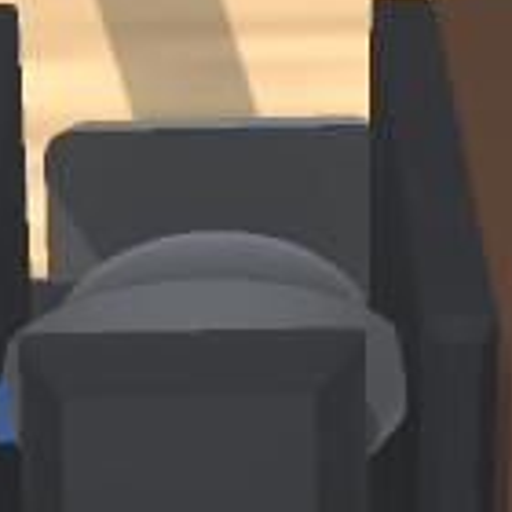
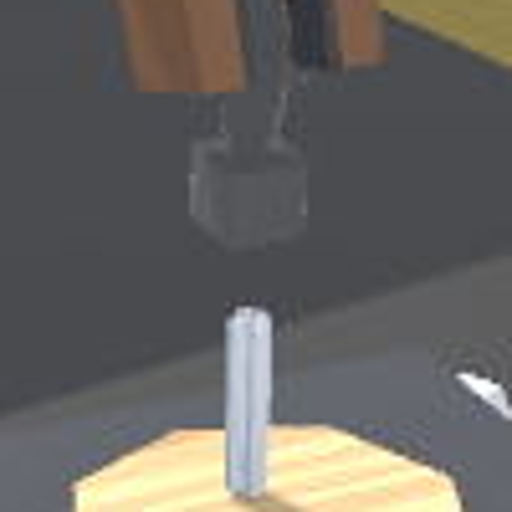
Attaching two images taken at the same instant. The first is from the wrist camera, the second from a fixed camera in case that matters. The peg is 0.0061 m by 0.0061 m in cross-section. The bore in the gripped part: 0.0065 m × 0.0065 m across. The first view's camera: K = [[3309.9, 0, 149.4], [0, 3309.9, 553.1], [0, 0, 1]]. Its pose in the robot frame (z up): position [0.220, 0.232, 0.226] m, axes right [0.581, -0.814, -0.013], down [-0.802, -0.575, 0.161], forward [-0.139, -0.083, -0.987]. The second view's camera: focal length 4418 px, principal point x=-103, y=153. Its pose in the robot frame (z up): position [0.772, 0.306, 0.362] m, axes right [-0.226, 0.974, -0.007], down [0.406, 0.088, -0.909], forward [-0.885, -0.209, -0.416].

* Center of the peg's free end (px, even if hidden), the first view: x=218, y=207
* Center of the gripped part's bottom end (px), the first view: x=222, y=275
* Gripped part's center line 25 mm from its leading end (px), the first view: x=213, y=335
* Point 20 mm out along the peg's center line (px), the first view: x=221, y=238
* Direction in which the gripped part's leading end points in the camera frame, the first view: [0.03, -0.16, 0.99]
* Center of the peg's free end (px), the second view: x=251, y=311
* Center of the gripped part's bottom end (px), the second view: x=246, y=225
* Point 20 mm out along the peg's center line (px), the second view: x=254, y=184
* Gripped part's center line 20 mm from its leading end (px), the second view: x=252, y=95
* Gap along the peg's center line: 12.8 mm
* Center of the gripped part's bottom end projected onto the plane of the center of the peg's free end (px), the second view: x=244, y=306
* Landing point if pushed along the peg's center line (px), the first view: x=219, y=253

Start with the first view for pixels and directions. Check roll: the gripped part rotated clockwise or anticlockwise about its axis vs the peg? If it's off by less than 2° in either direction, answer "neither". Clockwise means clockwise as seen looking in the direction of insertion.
neither

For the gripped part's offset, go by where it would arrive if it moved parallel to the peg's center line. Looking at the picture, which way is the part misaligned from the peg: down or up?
Down

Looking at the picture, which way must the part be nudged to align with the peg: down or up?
Up

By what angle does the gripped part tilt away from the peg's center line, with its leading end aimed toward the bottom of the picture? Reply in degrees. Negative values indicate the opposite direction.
0

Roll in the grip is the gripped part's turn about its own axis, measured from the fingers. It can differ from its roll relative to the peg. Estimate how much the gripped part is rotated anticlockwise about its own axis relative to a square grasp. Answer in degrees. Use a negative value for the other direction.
0

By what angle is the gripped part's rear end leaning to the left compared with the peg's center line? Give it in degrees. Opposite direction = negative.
1

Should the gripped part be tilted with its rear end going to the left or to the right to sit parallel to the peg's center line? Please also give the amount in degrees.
1° right
